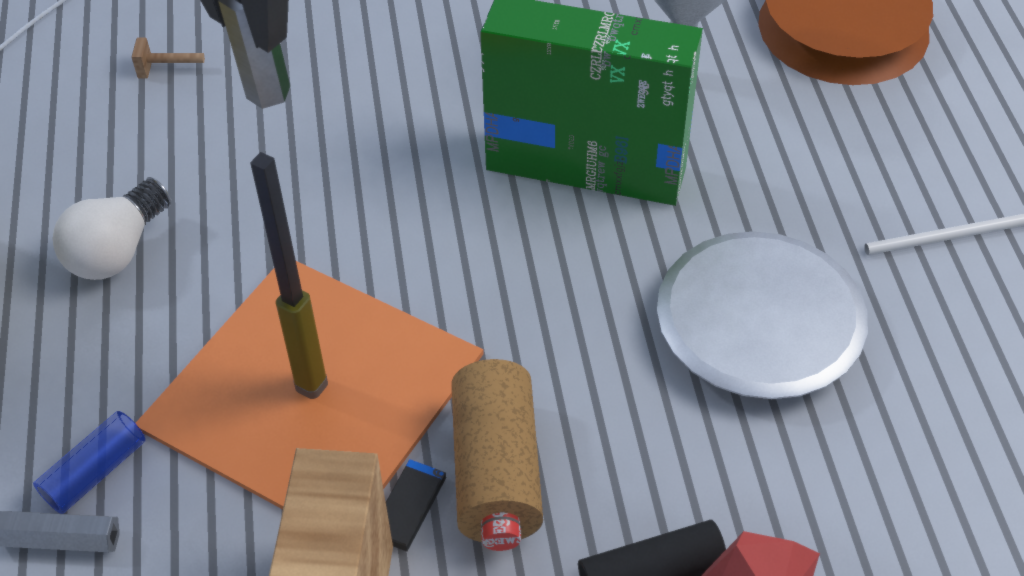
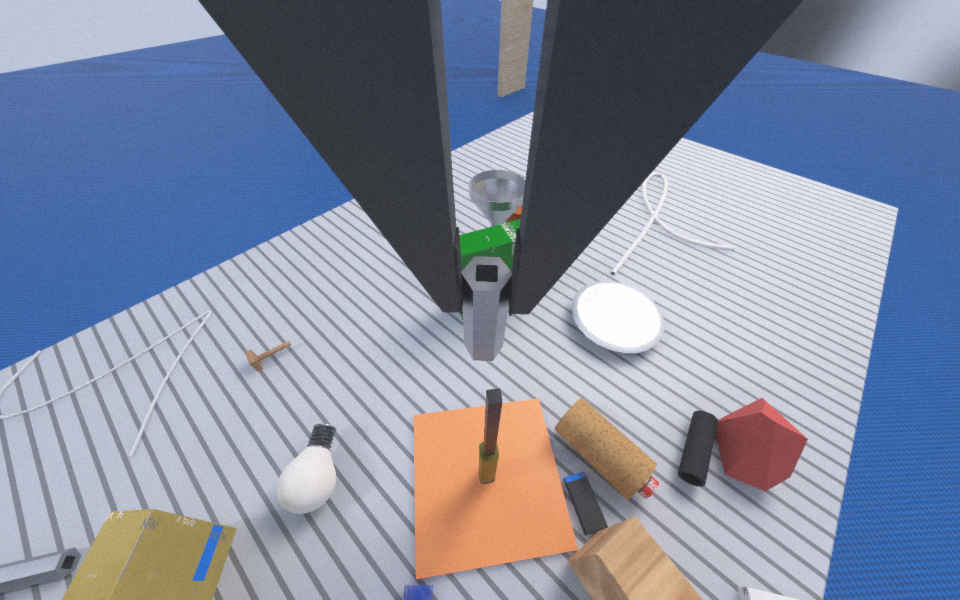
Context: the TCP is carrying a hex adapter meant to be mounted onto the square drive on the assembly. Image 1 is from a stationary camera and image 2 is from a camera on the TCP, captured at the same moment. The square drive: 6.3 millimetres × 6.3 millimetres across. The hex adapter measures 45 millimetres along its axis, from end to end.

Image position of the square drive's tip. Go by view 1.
[262, 160]
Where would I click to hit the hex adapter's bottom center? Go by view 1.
[268, 92]
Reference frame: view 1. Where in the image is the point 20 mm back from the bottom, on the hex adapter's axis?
[257, 50]
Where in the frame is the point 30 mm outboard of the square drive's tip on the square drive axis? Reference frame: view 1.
[248, 98]
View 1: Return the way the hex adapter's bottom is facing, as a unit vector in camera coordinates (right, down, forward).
[0.05, 0.59, 0.81]
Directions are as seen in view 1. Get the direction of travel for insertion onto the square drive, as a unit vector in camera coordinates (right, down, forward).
[0.01, 0.62, 0.78]
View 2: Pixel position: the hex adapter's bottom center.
[483, 346]
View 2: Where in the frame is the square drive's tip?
[494, 395]
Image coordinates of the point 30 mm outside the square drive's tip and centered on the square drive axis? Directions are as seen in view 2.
[497, 360]
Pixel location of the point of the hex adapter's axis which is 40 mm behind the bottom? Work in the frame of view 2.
[486, 283]
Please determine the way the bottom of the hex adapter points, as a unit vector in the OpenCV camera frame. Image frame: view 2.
[-0.02, 0.59, 0.81]
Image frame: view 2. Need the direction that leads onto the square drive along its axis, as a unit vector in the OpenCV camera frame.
[-0.02, 0.64, 0.77]
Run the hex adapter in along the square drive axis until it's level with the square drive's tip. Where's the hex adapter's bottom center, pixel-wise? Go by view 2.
[482, 370]
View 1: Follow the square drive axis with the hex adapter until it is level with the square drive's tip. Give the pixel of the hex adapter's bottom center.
[277, 134]
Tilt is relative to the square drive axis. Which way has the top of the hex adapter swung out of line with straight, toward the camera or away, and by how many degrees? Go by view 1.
Toward the camera, 2.2°
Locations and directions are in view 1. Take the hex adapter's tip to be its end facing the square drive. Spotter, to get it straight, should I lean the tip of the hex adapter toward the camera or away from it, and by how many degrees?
Toward the camera, 2.2°
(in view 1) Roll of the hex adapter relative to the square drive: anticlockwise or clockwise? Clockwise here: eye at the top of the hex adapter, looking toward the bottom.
clockwise
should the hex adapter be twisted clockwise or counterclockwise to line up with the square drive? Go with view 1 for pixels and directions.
counterclockwise
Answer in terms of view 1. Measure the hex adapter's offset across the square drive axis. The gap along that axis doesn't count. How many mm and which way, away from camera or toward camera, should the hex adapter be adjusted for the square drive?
11.4 mm toward the camera.
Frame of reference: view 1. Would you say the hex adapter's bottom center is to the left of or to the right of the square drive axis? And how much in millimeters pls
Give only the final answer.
right, 7.0 mm
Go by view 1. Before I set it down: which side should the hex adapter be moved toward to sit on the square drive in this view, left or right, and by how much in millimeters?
Left, 7.0 millimeters
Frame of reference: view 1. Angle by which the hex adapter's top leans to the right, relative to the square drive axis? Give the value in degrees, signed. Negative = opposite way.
-2.5
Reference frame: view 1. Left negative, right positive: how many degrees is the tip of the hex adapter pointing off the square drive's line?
2.5°
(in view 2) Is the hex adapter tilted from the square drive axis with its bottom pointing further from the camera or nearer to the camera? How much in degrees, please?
further, 3.3°
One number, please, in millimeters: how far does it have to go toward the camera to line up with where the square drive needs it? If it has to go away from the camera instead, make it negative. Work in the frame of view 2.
+12.0 mm
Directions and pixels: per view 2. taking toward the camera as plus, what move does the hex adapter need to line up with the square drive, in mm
+12.0 mm
